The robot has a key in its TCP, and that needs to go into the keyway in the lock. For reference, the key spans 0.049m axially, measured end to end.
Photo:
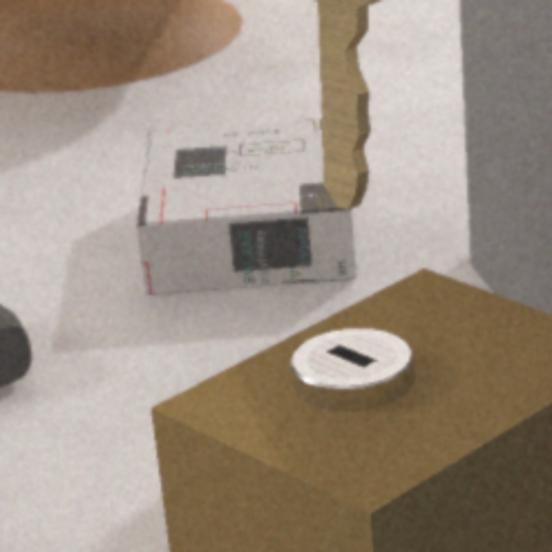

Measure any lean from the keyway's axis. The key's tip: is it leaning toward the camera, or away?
toward
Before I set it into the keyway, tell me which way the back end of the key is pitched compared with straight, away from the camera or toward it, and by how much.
Away from the camera by 5°
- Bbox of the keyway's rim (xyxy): [324, 344, 378, 368]
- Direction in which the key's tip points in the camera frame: [0.01, 0.92, 0.40]
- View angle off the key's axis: 71°
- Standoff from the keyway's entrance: 25.4 mm
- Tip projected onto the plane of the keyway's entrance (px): [360, 358]
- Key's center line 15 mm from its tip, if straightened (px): [341, 110]
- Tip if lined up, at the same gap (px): [340, 204]
